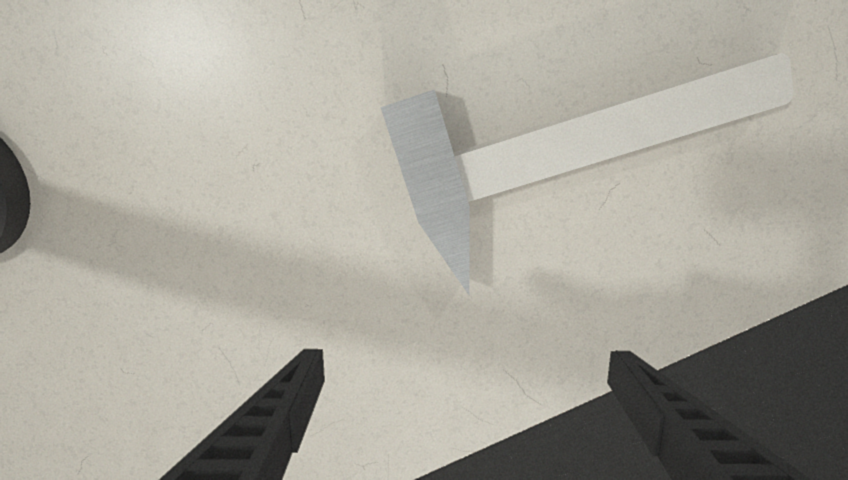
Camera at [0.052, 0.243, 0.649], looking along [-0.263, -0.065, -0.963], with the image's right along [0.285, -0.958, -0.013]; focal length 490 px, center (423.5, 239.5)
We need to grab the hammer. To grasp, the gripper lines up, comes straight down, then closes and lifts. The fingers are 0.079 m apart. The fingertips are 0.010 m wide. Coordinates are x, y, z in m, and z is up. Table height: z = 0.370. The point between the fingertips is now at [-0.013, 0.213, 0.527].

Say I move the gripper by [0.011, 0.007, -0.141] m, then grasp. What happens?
It's held firmly, and lifts cleanly.

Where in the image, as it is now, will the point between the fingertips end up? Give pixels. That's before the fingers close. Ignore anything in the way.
[442, 212]

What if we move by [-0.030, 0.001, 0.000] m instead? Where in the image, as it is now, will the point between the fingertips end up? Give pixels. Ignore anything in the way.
[431, 451]

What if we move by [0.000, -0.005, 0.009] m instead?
[485, 388]

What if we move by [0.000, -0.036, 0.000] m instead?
[588, 399]

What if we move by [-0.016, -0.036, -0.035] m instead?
[539, 380]

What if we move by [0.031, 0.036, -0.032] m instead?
[382, 203]

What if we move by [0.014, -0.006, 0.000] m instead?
[502, 327]

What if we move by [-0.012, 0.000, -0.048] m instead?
[447, 326]

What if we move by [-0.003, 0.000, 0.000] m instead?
[462, 375]
